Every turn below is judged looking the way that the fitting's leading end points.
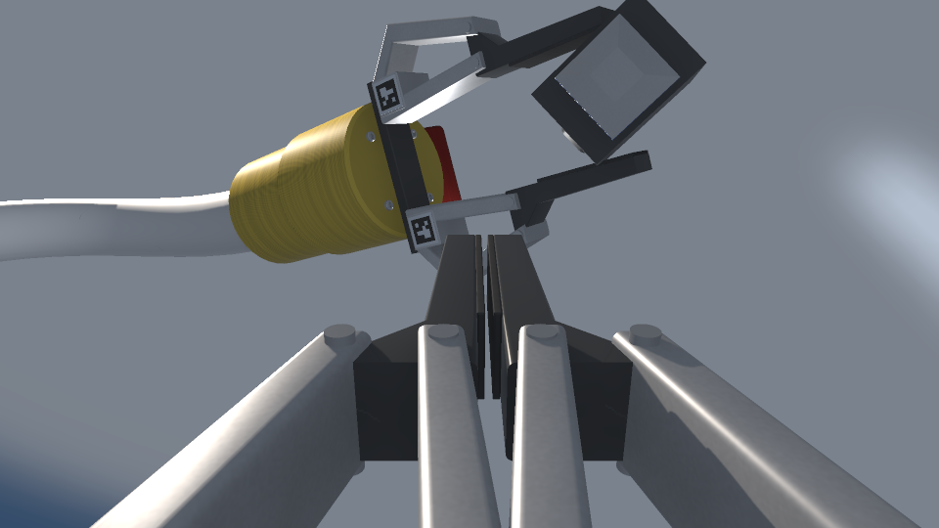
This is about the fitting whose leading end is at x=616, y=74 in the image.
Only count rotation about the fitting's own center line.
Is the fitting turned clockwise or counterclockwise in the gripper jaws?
Clockwise

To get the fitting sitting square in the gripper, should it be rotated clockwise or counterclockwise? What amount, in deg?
Counterclockwise, 29°
